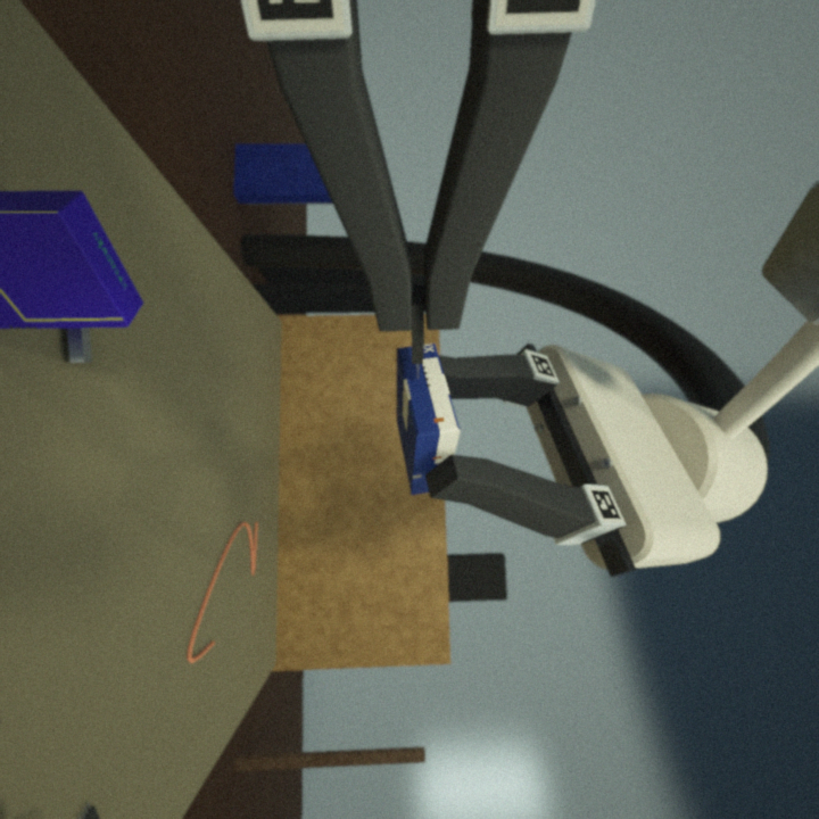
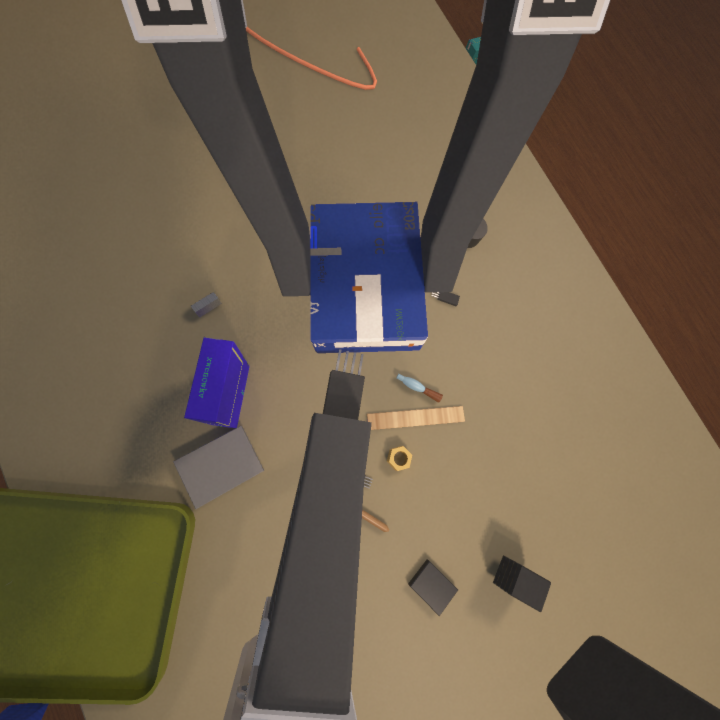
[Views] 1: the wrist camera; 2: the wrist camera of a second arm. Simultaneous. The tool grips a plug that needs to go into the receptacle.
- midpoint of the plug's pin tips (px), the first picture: [418, 370]
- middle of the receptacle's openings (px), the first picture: [425, 375]
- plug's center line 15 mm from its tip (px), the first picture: [418, 334]
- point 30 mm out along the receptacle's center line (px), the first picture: [432, 310]
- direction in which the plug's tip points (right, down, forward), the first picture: [0.02, 0.68, 0.73]
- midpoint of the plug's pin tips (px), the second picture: [351, 351]
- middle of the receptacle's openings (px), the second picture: [356, 347]
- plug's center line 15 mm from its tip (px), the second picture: [343, 396]
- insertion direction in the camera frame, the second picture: [-0.03, -0.97, 0.24]
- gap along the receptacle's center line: 1.0 mm
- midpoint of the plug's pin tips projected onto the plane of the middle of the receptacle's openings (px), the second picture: [351, 349]
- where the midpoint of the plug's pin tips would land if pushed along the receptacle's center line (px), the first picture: [418, 372]
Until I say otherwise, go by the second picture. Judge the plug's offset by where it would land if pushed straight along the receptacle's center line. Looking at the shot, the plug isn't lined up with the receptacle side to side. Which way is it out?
Left
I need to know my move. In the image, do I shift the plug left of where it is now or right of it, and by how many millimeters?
Right of it, 1.9 mm
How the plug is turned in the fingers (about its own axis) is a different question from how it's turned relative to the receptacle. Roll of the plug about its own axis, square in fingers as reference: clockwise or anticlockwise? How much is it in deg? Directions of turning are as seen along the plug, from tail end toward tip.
4° clockwise
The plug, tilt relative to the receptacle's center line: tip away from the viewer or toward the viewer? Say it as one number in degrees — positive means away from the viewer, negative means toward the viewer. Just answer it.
-1
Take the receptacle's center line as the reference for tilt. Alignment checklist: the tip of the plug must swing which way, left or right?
left
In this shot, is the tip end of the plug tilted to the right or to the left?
It's tilted to the right.
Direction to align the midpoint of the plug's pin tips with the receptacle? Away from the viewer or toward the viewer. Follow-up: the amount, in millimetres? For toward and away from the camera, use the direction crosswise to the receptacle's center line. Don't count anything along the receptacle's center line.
2.2 mm toward
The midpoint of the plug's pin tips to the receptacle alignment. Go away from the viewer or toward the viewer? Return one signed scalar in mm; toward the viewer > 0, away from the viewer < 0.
+2.2
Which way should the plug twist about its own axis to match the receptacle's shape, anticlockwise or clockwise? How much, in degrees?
14° anticlockwise
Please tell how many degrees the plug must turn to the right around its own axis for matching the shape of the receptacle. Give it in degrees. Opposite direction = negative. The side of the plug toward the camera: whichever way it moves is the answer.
-14
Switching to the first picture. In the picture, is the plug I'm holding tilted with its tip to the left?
No
